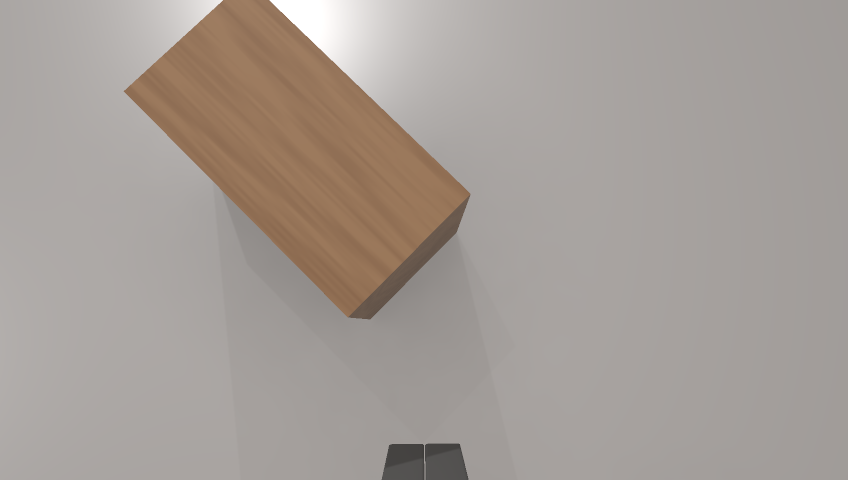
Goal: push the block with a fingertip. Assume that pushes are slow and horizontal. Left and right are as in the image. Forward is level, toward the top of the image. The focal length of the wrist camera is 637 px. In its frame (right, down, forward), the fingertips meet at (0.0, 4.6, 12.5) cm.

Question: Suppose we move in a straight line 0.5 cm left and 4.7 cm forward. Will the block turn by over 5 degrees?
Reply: Yes.

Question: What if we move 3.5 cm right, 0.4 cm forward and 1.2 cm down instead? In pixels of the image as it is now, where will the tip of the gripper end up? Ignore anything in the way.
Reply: (584, 439)
